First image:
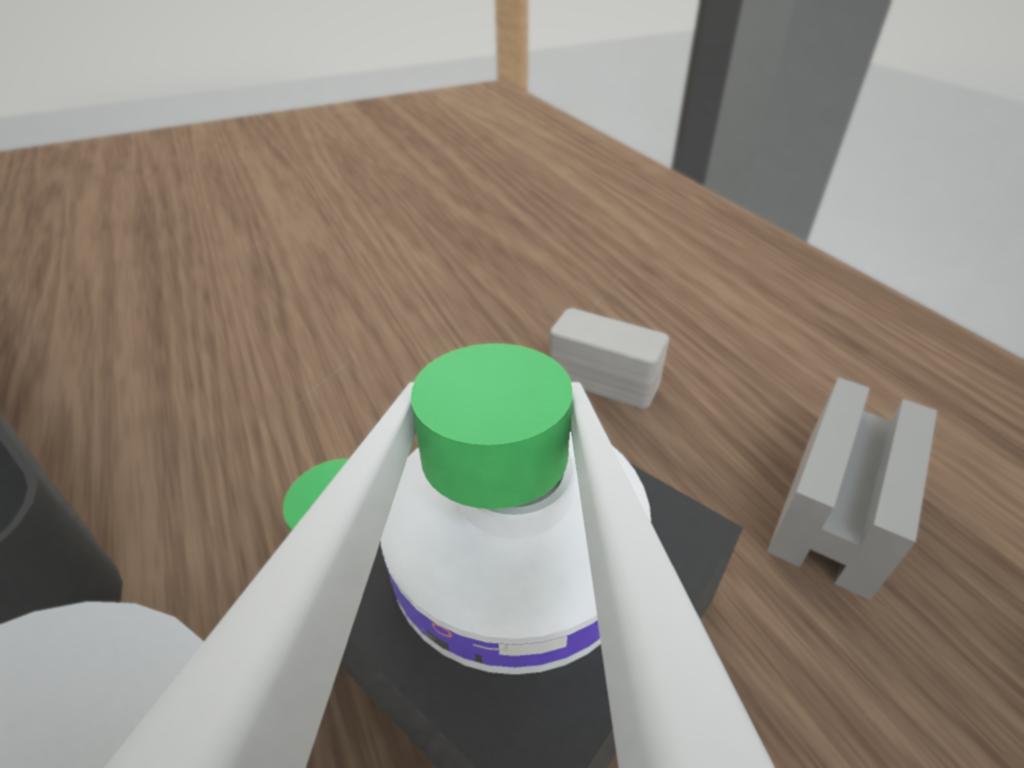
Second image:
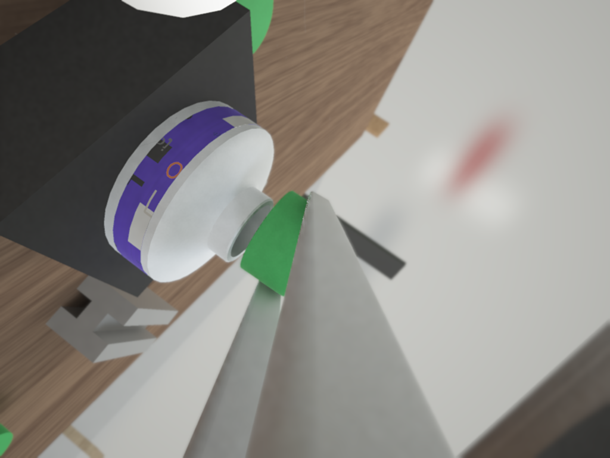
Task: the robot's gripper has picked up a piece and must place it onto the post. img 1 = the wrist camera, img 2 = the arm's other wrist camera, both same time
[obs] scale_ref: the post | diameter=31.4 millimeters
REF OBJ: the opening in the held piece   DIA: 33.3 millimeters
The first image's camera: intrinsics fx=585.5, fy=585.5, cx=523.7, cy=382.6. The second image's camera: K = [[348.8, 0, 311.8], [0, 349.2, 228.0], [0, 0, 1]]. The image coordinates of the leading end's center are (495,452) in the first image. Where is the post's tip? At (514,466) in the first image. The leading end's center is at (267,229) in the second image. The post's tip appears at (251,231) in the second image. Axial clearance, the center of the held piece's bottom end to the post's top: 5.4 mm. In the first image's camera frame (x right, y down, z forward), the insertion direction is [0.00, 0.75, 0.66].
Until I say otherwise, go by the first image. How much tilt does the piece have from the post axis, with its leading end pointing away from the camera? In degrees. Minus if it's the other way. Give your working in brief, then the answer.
If it were straight, the piece would be seen about 42° from end-on
It's seen about 46° from end-on
Its tail end leans 46 - 42 = 4° away from the camera, so its leading end points towards the camera
=> -4
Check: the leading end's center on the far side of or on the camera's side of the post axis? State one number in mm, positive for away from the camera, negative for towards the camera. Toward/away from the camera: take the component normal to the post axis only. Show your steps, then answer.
The first image: leading end at (495,452), post at (514,466)
The second image: leading end at (267,229), post at (251,231)
Let g be the gap along the axis, d the offset away from the first image's camera, and s the offset to the right in the first image
s ≈ -4.9 mm
In the first image it looks 3.6 mm out along the axis: 0.65 g + 0.76 d + 0.02 s = 3.6
In the second image it looks 4.7 mm out along the axis: 0.97 g + 0.22 d + 0.12 s = 4.7
Solving: g = 5.4 mm, d = 0.3 mm
=> 0.3
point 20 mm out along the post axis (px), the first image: (513,410)
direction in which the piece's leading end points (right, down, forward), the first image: [0.00, 0.79, 0.61]
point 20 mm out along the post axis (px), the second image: (290,259)
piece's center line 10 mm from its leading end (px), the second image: (288,242)
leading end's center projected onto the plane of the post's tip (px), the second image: (256,221)
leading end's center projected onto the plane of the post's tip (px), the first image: (495,466)
